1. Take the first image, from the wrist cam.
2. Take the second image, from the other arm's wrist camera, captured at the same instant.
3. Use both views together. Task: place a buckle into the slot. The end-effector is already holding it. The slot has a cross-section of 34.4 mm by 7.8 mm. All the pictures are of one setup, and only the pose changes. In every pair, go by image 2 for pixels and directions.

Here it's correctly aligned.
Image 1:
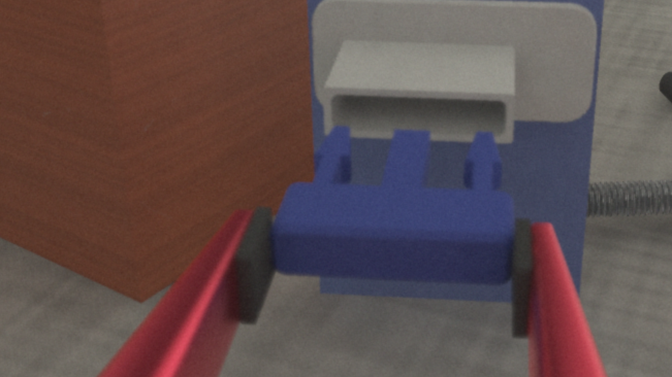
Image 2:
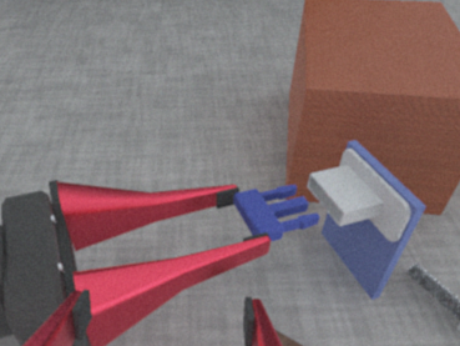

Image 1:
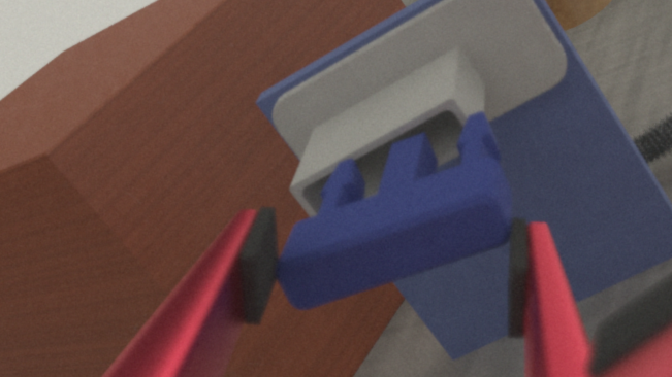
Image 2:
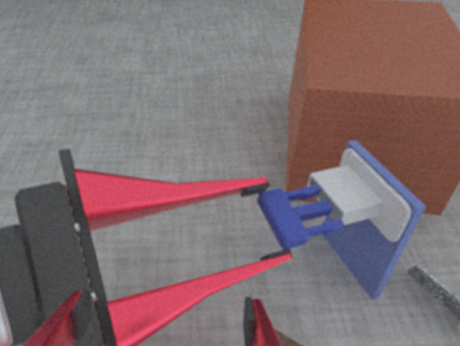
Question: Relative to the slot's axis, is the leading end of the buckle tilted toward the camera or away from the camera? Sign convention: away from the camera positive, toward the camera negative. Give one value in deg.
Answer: 2
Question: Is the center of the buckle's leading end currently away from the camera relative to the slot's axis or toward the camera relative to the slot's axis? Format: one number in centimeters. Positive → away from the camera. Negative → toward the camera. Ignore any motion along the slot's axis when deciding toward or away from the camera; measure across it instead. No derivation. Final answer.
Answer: -0.47
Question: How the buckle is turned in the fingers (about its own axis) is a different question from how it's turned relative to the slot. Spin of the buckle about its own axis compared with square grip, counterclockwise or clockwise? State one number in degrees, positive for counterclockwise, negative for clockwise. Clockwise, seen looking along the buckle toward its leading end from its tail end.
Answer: 24
